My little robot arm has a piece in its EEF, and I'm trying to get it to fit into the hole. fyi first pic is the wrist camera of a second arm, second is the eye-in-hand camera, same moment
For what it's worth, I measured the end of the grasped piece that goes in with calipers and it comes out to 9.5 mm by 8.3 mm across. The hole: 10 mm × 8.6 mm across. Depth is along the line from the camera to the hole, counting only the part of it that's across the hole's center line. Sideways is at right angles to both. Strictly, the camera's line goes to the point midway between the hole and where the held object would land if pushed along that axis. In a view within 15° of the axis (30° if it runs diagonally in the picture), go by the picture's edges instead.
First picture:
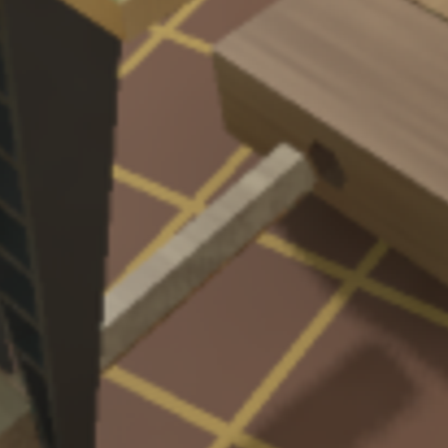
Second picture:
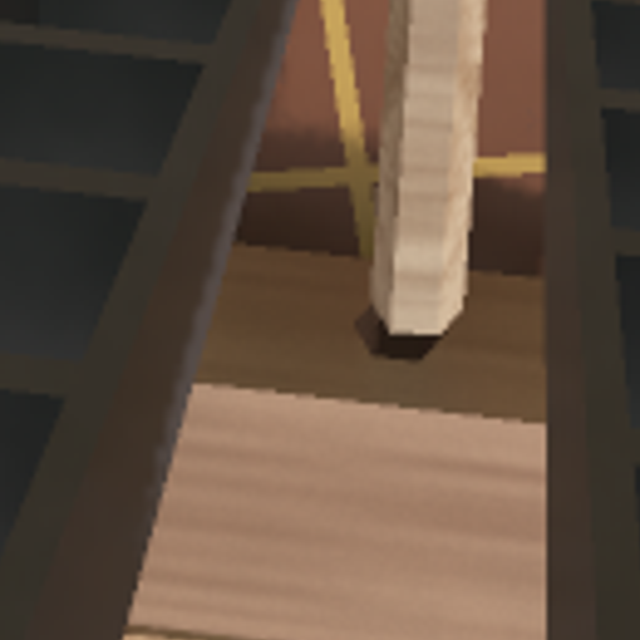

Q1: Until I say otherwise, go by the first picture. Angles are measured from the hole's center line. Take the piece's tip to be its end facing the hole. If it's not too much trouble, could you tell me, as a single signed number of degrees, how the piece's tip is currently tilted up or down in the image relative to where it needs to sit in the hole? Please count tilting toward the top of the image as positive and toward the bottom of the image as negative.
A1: +3°
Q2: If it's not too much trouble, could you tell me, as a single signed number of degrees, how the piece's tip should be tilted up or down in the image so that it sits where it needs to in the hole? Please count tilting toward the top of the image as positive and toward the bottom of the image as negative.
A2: -3°
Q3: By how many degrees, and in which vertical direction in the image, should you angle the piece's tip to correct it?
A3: 3° down
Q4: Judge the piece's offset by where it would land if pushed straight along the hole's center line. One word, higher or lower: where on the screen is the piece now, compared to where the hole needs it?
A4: higher
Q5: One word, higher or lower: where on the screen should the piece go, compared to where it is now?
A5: lower
